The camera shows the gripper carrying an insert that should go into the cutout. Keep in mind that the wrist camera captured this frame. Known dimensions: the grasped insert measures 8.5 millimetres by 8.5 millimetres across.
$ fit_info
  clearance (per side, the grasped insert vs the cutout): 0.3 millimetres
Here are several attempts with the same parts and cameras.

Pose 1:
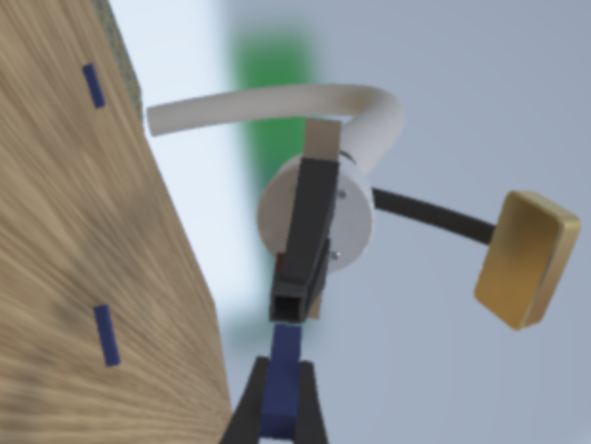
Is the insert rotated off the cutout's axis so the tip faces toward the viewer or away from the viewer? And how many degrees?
toward, 1°
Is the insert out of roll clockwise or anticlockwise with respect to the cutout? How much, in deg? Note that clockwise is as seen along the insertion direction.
0°
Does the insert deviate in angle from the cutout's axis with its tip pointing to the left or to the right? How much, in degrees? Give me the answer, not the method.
right, 1°
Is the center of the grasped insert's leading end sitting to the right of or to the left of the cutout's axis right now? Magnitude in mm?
right, 0.9 mm
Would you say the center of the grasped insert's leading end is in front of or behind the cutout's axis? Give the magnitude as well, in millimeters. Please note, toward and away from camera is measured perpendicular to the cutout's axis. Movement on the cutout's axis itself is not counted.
behind, 1.1 mm
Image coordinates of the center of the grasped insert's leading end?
(287, 336)
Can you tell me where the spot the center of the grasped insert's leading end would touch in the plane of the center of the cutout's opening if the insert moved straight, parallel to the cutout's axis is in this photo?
(289, 311)

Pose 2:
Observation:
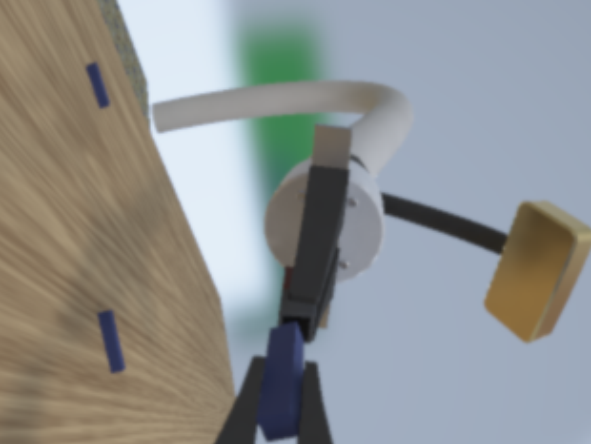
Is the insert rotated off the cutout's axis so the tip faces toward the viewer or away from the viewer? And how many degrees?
0°
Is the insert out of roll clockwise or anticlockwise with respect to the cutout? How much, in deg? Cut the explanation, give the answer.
anticlockwise, 22°
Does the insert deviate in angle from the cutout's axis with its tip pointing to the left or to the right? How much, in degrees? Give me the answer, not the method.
0°
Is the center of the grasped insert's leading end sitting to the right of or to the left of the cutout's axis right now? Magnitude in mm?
left, 2.3 mm
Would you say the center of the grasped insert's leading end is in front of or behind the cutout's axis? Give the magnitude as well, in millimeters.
in front, 2.5 mm
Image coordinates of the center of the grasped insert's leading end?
(287, 336)
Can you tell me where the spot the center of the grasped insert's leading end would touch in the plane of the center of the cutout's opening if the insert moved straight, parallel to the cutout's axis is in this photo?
(288, 321)

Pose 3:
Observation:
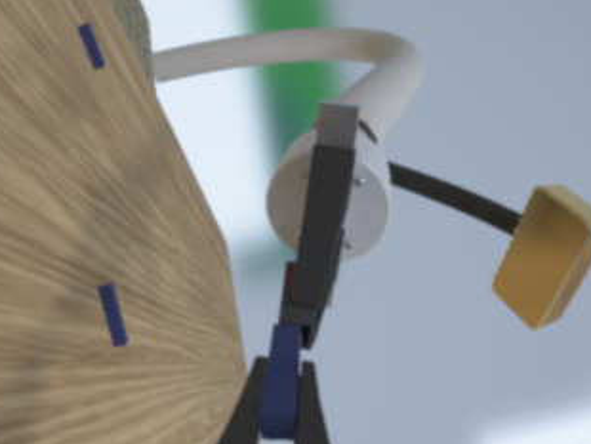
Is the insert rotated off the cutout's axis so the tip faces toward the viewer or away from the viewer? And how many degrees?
away, 8°
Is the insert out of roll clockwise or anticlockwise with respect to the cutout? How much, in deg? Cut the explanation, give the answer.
anticlockwise, 5°
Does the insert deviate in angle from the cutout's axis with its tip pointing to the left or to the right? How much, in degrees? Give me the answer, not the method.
0°
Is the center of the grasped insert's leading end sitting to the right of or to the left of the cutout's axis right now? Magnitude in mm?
left, 2.5 mm
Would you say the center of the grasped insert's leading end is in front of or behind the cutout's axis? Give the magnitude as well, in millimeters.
in front, 3.3 mm
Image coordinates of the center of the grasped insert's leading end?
(287, 336)
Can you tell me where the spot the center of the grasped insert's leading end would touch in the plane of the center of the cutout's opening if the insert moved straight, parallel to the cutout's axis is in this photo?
(288, 327)

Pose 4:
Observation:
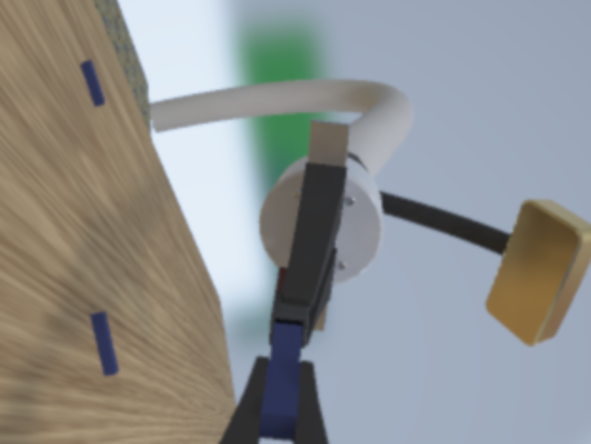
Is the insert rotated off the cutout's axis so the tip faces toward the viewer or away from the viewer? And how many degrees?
0°
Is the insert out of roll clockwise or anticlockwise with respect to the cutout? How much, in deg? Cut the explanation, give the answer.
0°
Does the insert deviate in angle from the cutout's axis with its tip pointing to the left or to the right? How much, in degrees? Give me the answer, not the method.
0°
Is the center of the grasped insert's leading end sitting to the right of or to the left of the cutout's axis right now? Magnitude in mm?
left, 0.2 mm
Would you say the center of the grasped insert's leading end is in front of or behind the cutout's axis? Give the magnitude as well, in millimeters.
behind, 0.1 mm
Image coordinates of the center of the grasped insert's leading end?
(287, 336)
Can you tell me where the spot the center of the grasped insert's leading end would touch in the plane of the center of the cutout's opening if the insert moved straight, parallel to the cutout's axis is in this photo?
(287, 332)

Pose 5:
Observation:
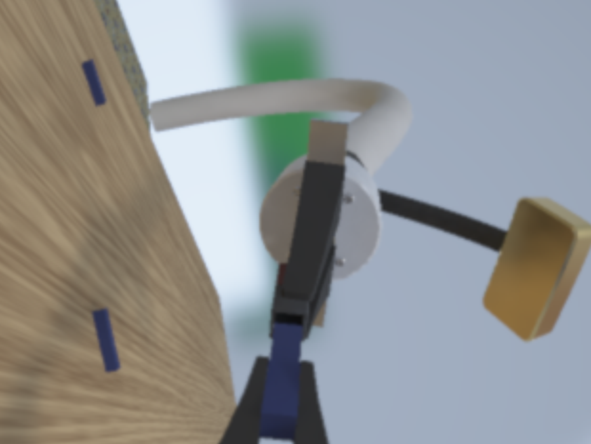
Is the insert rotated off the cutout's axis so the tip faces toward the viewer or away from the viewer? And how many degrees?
0°
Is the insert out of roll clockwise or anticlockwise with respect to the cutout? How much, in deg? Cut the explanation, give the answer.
0°
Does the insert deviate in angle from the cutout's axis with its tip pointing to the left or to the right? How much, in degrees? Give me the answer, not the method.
0°
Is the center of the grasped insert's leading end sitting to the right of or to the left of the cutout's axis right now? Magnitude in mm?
0.0 mm
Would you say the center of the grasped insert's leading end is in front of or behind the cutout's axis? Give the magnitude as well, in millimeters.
0.0 mm
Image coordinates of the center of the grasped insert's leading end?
(287, 336)
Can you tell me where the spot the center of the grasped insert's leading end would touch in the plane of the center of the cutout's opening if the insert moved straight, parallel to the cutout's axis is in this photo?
(288, 325)

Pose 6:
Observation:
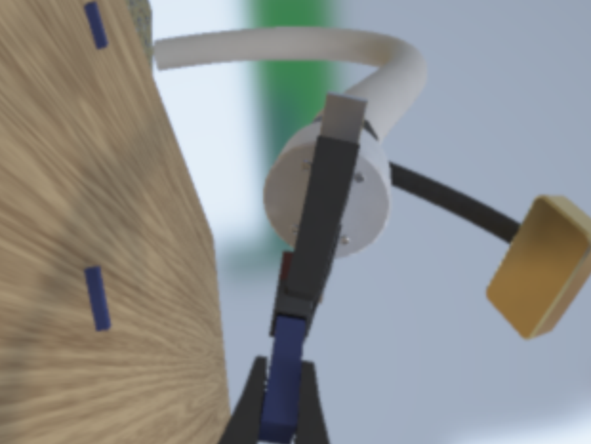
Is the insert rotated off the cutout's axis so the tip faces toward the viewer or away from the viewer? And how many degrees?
0°
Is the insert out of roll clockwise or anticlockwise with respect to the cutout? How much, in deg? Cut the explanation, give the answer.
0°
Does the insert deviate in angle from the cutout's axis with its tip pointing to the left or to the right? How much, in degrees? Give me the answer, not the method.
0°
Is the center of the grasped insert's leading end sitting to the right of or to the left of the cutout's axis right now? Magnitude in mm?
0.0 mm
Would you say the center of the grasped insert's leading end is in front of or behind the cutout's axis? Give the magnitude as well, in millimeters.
behind, 0.1 mm
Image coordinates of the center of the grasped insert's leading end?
(289, 329)
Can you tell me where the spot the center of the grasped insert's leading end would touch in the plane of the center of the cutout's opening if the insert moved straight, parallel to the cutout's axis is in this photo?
(289, 326)

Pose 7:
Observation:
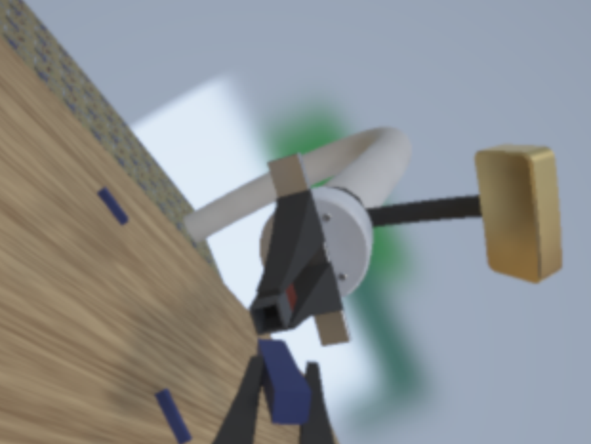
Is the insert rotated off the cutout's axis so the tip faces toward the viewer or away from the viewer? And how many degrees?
away, 11°
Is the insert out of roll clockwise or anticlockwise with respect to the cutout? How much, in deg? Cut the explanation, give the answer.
clockwise, 22°
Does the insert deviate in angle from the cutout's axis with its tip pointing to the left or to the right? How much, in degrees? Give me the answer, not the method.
left, 12°
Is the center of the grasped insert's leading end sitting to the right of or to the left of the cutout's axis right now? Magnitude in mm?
right, 4.8 mm
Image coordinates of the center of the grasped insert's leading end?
(270, 352)
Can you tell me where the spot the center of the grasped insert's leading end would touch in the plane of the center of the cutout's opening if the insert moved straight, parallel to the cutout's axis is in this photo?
(280, 321)

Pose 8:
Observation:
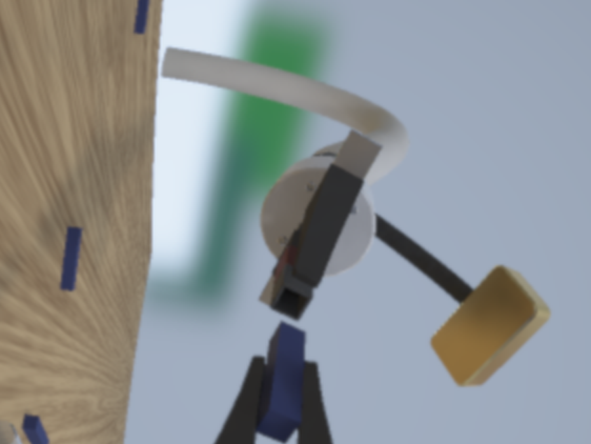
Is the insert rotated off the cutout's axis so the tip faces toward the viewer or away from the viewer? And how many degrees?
0°
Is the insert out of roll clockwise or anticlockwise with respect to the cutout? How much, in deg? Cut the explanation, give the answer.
0°
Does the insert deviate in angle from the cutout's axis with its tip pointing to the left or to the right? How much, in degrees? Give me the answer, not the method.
0°
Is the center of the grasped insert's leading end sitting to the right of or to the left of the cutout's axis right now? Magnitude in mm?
left, 0.2 mm
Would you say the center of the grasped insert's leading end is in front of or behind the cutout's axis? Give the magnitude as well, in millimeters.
in front, 0.1 mm
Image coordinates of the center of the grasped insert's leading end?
(287, 336)
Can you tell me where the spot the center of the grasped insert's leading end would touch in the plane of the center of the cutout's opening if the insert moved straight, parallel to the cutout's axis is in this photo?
(290, 302)
